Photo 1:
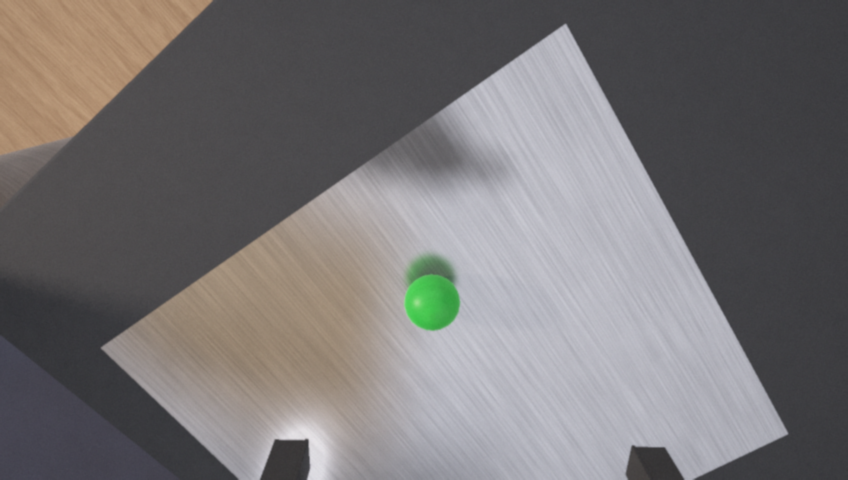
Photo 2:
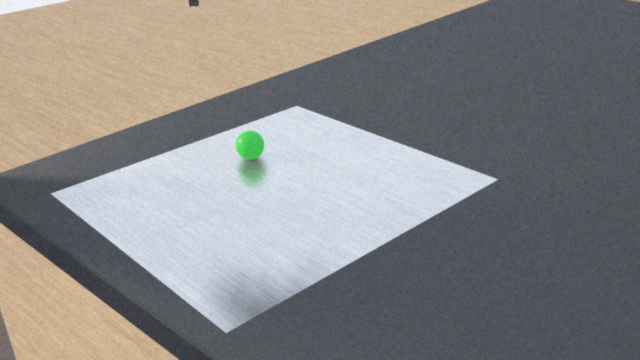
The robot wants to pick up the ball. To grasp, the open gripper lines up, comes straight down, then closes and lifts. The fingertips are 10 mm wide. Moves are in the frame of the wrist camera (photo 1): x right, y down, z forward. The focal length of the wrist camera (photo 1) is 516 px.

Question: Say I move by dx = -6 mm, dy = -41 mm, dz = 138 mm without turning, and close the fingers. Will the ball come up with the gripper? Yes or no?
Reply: No

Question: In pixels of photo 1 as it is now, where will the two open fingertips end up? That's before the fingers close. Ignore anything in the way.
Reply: [355, 271] and [516, 275]
